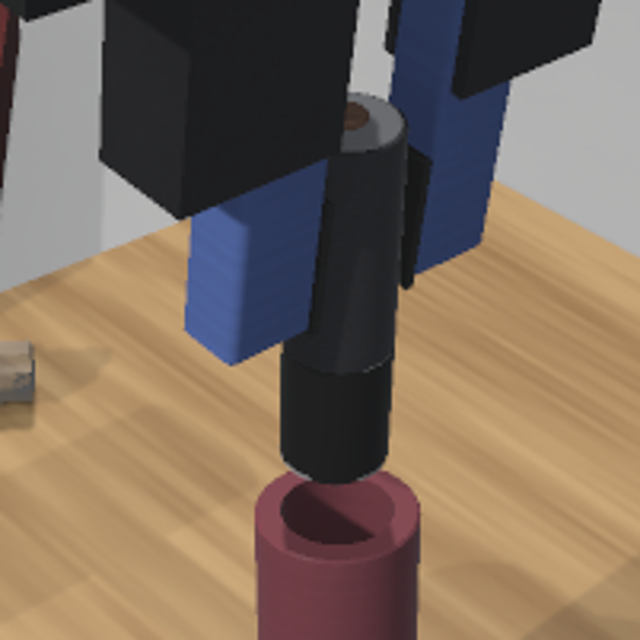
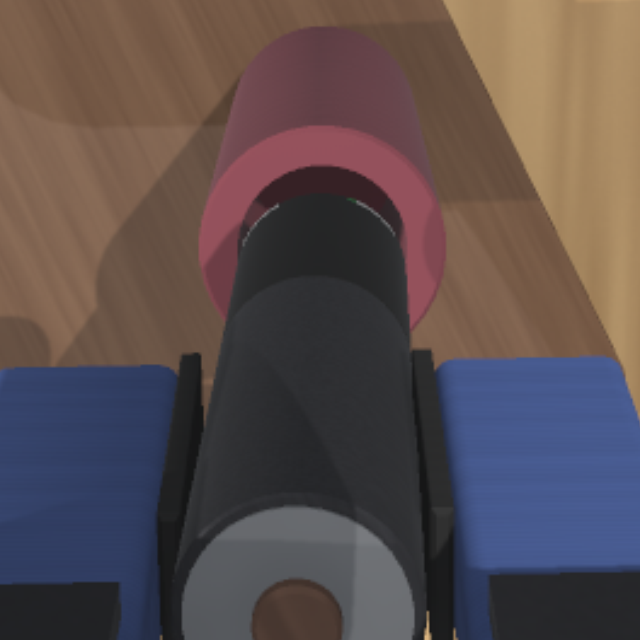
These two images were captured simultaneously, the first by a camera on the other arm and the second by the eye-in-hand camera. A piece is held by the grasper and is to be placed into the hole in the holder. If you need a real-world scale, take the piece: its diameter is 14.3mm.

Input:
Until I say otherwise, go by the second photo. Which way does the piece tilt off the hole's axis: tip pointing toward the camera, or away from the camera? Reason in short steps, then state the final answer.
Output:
If it were straight, the piece would be seen about 18° from end-on
It's seen about 22° from end-on
Its tail end leans 22 - 18 = 4° away from the camera, so its tip points toward the camera
Answer: toward
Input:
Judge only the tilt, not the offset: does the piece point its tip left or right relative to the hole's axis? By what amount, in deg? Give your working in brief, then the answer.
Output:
Tip at (321, 272)
50 mm back along its center line: (297, 617)
If it were straight, that would be at (318, 555)
The difference has a component of 20.6 px left
At about 18.18 px/mm, that's 20.6 / 18.18 = 1.1 mm
Its tail end leans asin(1.1 / 50) = 1° that way, so its tip points right
Answer: 1 degree right
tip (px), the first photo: (333, 451)
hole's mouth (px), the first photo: (337, 509)
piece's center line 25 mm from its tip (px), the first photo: (340, 296)
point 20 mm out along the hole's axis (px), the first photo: (337, 385)
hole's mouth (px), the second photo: (322, 248)
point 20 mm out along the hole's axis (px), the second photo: (321, 324)
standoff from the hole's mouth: 9.2 mm
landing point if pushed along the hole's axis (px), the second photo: (322, 241)
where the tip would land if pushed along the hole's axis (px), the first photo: (333, 506)
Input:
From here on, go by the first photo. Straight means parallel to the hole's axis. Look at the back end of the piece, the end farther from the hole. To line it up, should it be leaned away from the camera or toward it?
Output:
Away
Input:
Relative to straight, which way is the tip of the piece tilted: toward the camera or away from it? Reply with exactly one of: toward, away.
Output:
away
